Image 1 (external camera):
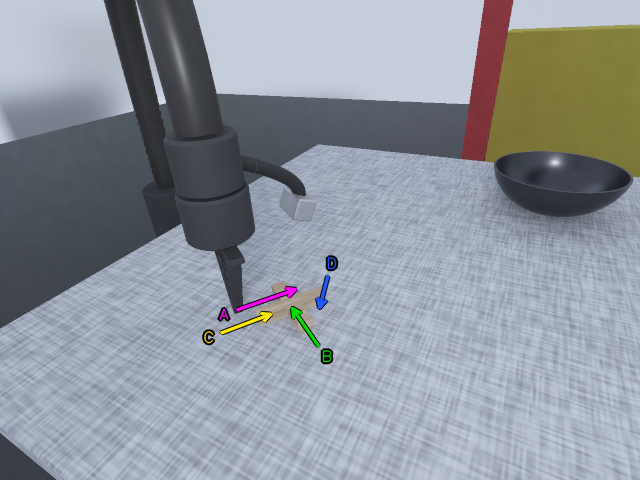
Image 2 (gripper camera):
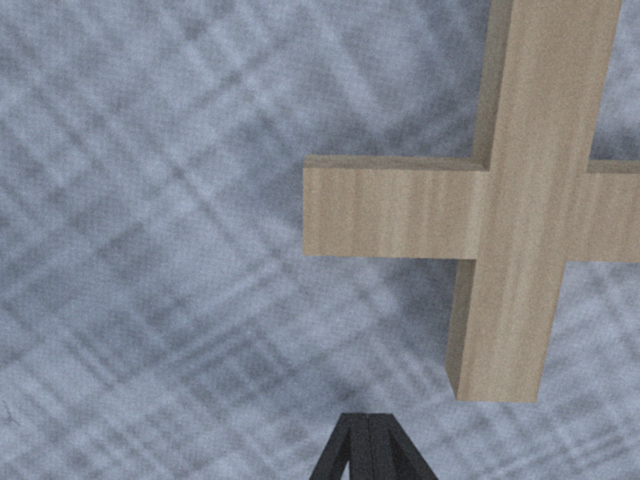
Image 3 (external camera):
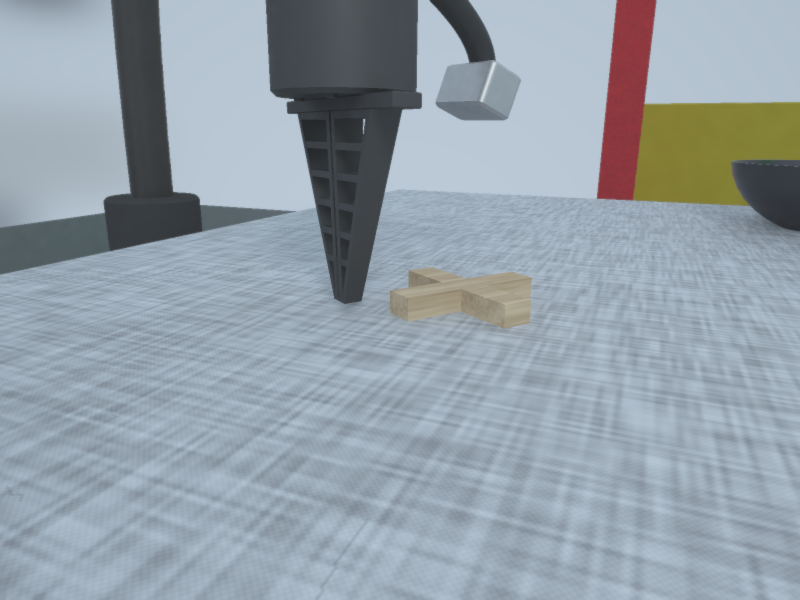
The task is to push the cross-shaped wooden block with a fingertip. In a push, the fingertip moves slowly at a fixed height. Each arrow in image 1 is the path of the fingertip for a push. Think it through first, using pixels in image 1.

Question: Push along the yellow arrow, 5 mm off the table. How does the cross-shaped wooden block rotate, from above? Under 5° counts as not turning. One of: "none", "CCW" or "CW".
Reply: Center of mass: (291, 305)
Path: (221, 332) to (270, 314)
Looking along the push, its line passes 1 mm right of the center of mass.
That leaves almost no lever to turn it.
Answer: none
